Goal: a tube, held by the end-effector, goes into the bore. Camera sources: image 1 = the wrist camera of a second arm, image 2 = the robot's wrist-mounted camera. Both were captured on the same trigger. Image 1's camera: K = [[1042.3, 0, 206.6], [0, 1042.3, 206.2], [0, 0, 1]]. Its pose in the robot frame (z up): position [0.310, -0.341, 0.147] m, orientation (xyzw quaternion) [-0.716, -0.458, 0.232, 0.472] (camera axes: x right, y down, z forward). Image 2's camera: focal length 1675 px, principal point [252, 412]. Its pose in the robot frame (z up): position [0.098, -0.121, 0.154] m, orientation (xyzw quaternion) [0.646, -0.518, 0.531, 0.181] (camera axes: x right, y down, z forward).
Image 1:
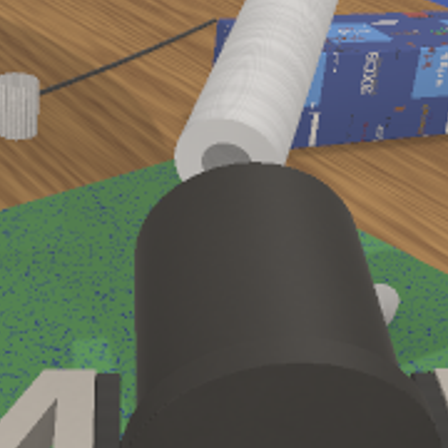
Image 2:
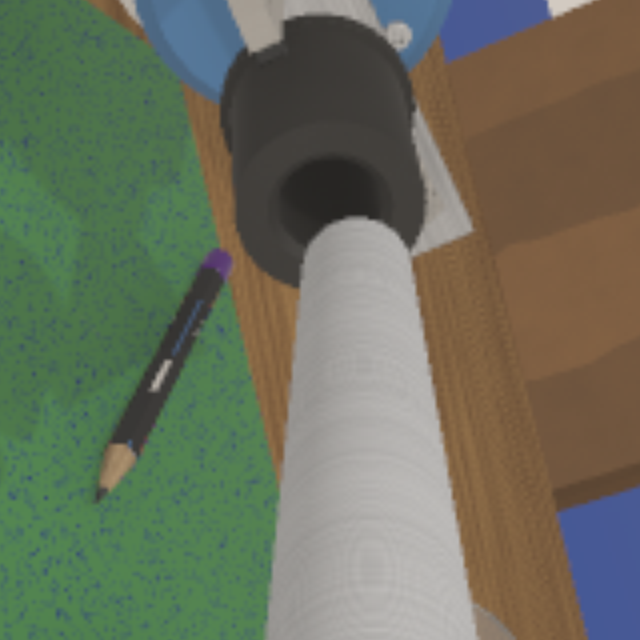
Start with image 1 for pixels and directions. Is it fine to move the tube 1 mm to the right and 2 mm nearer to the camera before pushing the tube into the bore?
No. That move goes the wrong way. Swing the tube's tail end 18° to the left, pivoting on its tip. Shift the tube 1 mm to the right and 2 mm further from the camera. Then slide it straight in.

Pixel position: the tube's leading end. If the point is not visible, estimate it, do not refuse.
[227, 164]

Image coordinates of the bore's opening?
[246, 256]

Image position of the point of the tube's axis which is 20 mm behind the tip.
[260, 82]

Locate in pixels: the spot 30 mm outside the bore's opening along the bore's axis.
[225, 119]

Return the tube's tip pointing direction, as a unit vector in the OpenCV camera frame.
[-0.24, 0.59, -0.77]

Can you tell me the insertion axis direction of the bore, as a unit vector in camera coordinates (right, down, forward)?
[0.06, 0.57, -0.82]

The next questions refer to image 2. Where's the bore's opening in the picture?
[330, 209]

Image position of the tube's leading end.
[356, 271]

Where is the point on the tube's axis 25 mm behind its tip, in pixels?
[358, 325]

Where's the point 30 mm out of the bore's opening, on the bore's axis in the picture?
[346, 335]

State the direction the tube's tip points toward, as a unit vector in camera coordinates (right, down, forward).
[0.05, -0.31, 0.95]

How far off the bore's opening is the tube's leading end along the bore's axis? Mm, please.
16 mm

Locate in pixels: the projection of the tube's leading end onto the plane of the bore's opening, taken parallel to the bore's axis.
[347, 210]

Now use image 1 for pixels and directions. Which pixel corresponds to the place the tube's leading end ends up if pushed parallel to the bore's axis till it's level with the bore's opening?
[238, 242]

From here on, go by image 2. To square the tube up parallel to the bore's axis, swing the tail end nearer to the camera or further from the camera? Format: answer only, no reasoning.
Further

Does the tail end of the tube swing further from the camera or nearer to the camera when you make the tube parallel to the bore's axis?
Further
